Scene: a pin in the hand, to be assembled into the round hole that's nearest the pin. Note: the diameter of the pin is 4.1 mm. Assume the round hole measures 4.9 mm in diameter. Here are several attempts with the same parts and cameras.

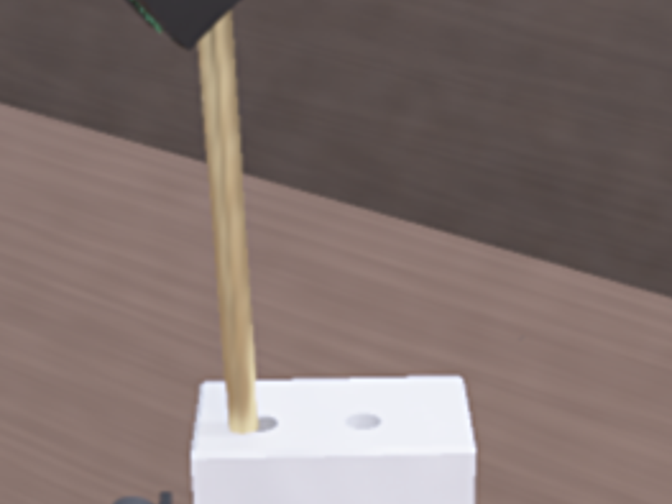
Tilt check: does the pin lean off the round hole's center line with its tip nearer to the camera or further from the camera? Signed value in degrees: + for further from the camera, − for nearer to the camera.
-2
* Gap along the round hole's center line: 0.2 mm

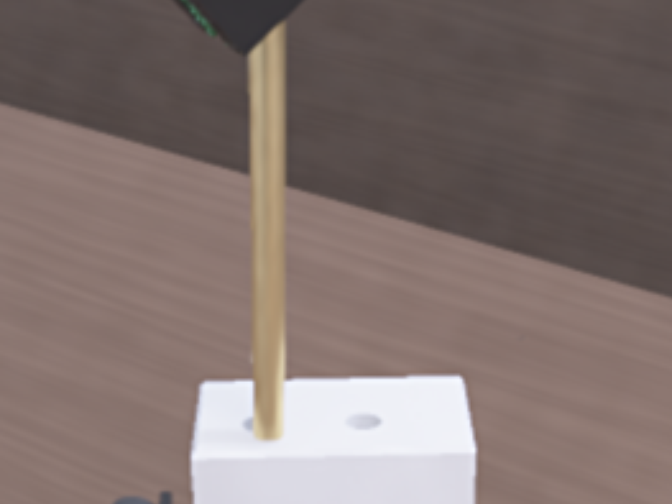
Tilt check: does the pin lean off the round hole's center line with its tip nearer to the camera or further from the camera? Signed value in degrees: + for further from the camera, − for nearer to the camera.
-1
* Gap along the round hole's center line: 0.2 mm

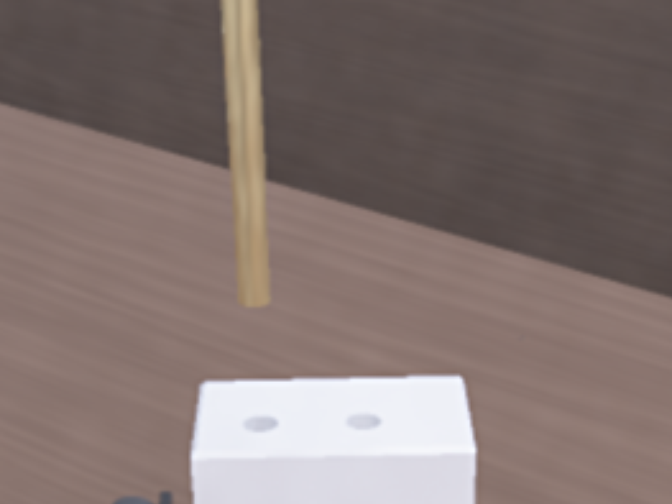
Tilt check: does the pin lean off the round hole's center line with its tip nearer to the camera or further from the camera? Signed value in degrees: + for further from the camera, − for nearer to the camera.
0
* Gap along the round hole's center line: 17.3 mm

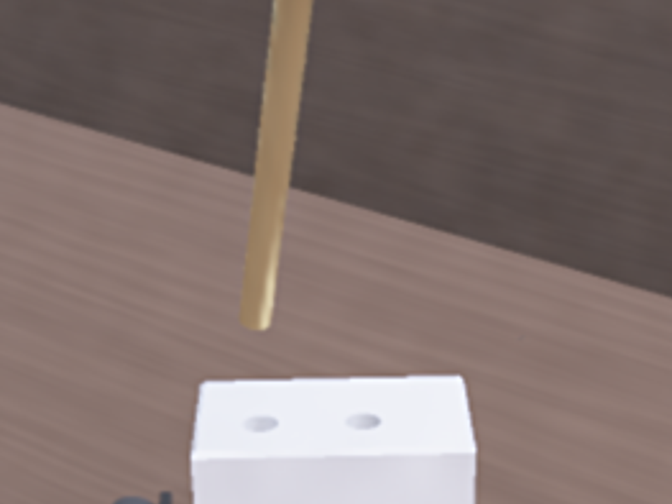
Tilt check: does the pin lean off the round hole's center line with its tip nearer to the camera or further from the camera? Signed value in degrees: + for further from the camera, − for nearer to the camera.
+17
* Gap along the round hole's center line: 14.8 mm

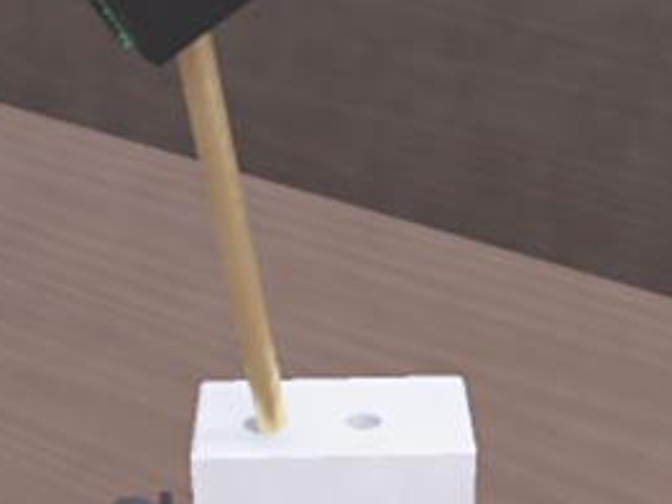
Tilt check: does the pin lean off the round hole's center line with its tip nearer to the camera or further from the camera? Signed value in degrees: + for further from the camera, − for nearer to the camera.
+7
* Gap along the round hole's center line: 1.4 mm

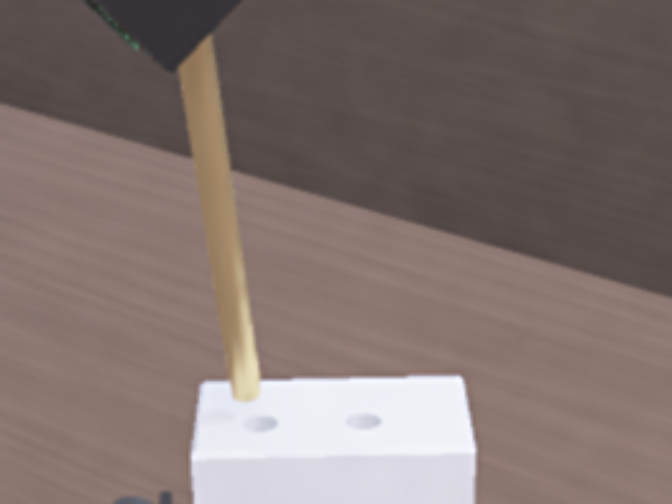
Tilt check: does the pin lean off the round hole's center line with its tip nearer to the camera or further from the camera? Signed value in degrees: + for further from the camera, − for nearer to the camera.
+14
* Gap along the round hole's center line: 3.4 mm
